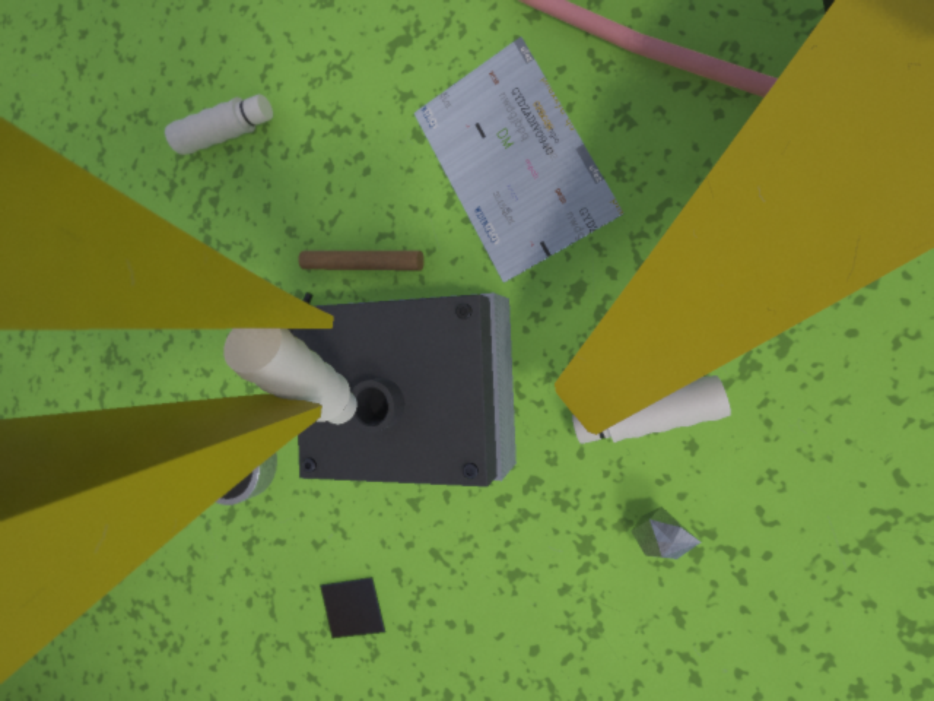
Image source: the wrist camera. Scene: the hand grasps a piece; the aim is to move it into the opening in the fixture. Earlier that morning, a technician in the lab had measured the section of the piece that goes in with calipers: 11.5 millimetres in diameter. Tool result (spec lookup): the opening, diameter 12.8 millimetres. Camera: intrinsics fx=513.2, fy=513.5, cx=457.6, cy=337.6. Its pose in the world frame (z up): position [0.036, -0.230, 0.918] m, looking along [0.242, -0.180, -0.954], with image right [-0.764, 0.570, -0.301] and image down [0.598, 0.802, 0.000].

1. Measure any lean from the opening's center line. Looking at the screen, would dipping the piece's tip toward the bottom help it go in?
No

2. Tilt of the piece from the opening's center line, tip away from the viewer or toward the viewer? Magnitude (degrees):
12° away

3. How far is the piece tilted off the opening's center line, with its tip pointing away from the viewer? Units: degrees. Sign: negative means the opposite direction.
12

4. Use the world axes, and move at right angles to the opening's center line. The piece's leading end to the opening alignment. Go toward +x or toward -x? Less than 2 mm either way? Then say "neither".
-x

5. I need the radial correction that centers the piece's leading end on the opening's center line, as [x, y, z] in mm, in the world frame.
[-3.6, 3.8, 0.0]

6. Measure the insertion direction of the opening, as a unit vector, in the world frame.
[0.00, 0.00, -1.00]

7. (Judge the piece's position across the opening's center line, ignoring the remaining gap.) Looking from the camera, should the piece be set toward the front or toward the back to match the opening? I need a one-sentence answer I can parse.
It should be set toward the front.

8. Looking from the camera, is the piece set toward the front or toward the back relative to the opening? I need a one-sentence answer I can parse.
It is set toward the back.

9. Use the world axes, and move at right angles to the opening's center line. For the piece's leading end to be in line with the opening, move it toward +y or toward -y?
+y
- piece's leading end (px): [340, 407]
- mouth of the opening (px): [370, 406]
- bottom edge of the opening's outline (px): [374, 424]
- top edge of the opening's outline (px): [366, 388]
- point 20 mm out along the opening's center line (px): [340, 414]
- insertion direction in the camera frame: [0.30, 0.00, 0.95]
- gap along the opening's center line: 10.8 mm
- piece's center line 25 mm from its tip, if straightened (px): [294, 418]
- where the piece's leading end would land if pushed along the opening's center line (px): [356, 403]
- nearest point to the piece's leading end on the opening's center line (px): [354, 410]
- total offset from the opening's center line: 5.3 mm
